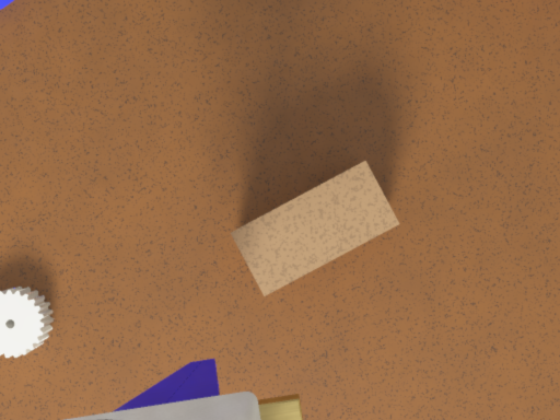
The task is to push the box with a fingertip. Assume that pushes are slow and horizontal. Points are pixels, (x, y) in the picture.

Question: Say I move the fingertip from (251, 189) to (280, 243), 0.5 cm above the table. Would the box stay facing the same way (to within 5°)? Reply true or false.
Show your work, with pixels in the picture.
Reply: In the picture, it goes mostly down.
The center of mass is at (313, 226).
The push's line passes left of the center of mass.
Pushing down, left of the center of mass, turns it counterclockwise.
Answer: false
